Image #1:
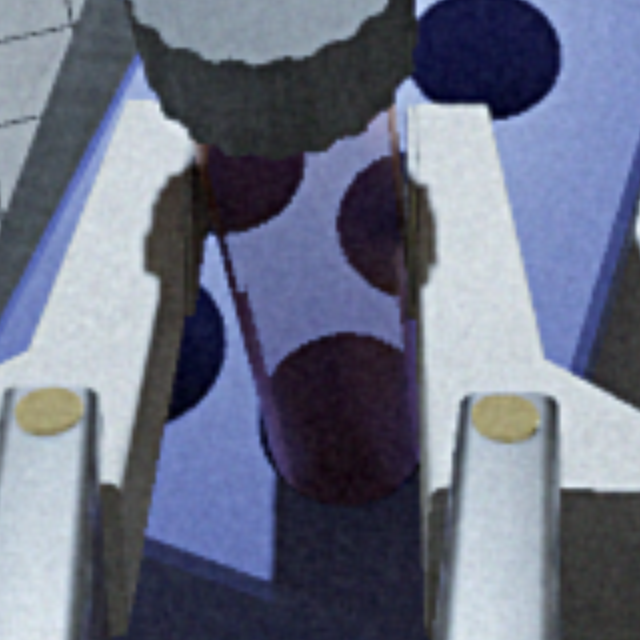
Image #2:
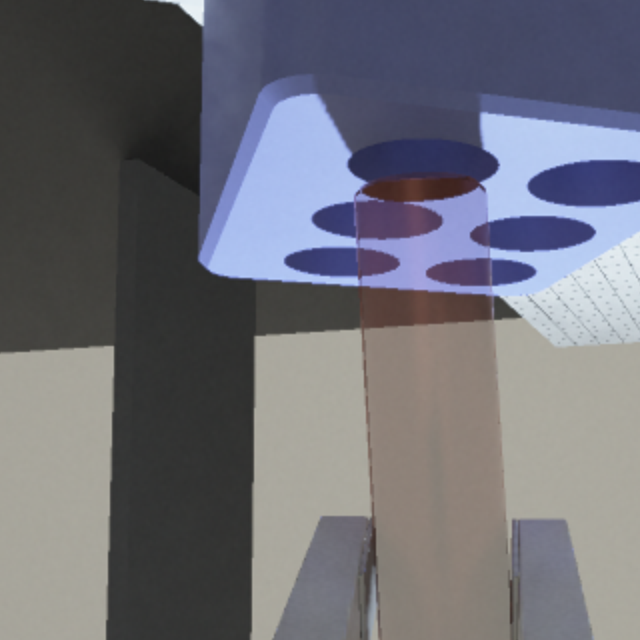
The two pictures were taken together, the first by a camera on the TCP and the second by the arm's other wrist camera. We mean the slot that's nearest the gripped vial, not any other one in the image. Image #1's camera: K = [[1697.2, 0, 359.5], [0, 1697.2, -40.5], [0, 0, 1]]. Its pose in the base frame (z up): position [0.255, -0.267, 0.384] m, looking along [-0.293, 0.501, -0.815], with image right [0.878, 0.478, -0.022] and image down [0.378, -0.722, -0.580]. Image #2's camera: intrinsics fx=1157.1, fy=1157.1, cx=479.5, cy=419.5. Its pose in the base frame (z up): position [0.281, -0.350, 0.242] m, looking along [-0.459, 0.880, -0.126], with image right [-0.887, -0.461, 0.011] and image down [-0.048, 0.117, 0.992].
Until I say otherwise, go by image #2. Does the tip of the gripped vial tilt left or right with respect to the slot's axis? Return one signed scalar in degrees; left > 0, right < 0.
3
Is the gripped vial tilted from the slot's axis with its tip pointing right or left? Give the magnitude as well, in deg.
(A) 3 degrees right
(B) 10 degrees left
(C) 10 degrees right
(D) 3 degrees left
D
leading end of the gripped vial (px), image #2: (419, 187)
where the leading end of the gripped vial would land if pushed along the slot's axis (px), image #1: (349, 446)
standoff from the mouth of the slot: 4.3 mm
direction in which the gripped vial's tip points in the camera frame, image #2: [-0.06, -1.00, 0.05]
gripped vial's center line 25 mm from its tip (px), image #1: (330, 332)
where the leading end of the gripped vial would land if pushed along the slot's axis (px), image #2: (419, 157)
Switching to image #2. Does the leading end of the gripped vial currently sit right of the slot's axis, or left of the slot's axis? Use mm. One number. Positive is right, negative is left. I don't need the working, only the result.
-0.5
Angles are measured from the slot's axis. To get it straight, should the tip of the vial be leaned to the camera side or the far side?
Lean it 4° to the far side.
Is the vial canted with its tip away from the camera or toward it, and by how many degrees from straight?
Tip toward the camera, 4°
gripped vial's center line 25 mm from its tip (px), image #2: (430, 366)
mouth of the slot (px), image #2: (423, 166)
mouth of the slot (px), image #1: (347, 416)
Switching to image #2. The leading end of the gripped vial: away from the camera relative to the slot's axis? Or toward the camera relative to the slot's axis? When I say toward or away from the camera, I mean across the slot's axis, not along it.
toward
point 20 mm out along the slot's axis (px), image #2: (424, 304)
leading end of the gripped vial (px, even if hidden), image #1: (348, 433)
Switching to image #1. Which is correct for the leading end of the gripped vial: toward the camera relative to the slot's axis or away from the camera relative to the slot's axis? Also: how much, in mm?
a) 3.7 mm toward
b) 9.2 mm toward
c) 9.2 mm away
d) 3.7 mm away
a
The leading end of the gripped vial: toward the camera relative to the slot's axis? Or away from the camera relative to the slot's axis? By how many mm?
toward, 3.7 mm
